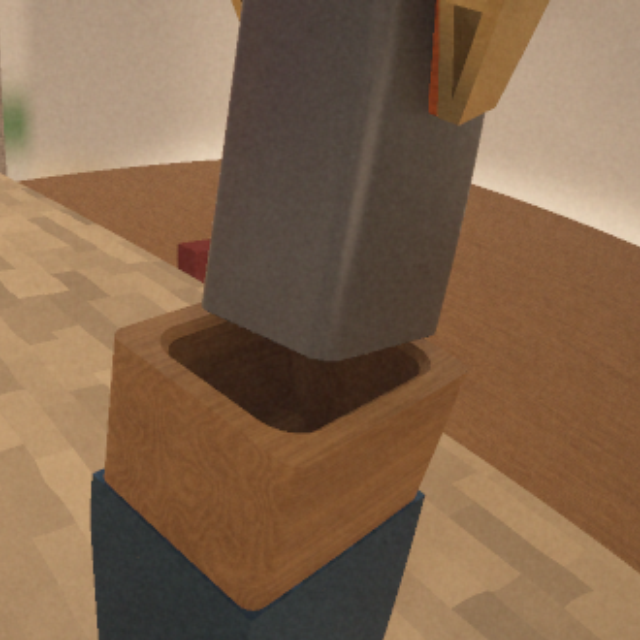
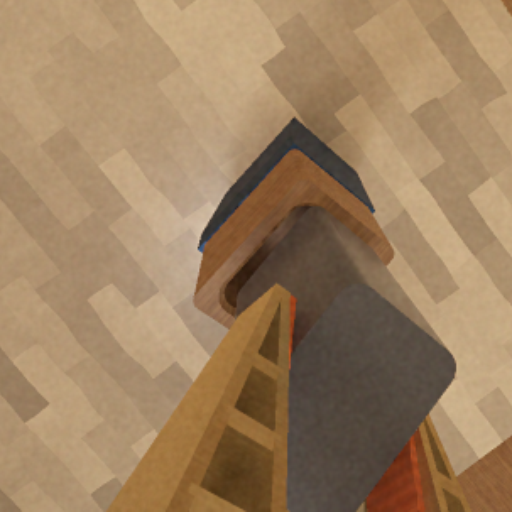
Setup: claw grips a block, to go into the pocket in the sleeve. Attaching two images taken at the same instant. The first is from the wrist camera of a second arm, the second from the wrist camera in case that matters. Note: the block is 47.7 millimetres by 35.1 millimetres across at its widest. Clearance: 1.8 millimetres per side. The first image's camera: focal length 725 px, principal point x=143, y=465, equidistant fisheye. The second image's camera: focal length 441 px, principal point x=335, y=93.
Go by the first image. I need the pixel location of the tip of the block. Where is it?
x=324, y=318

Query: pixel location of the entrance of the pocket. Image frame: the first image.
x=302, y=348

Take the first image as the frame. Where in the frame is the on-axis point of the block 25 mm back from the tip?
x=346, y=206

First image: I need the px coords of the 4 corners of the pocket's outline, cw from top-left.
x=155, y=338, x=309, y=287, x=433, y=361, x=292, y=436

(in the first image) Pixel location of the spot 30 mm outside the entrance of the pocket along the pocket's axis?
x=332, y=221

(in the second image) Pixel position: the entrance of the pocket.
x=297, y=276

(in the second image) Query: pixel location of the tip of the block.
x=308, y=277

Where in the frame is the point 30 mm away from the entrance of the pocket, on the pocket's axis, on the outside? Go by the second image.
x=306, y=328

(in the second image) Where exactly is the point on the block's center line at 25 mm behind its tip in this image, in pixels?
x=316, y=308

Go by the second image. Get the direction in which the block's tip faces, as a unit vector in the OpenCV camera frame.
[-0.17, 0.01, 0.99]

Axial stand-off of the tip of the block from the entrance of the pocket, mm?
6.5 mm

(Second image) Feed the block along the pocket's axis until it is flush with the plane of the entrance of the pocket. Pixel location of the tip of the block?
x=306, y=268

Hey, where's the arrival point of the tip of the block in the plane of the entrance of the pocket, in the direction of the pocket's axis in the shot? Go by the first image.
x=318, y=343

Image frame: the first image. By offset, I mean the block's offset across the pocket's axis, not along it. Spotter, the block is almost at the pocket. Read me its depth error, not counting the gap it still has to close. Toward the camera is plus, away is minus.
-4.0 mm

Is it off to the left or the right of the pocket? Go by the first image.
right

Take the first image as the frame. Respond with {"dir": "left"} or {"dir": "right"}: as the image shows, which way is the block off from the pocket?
{"dir": "right"}

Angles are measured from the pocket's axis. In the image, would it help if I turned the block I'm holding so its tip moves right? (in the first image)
No

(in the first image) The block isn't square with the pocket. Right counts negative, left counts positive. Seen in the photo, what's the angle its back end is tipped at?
2°

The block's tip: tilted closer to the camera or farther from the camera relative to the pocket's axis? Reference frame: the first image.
Closer

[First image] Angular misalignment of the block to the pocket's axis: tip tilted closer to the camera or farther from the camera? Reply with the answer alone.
Closer

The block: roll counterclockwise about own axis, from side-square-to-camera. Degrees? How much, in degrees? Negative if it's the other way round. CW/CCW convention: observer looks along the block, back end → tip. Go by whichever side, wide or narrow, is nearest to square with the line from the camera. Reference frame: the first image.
-33
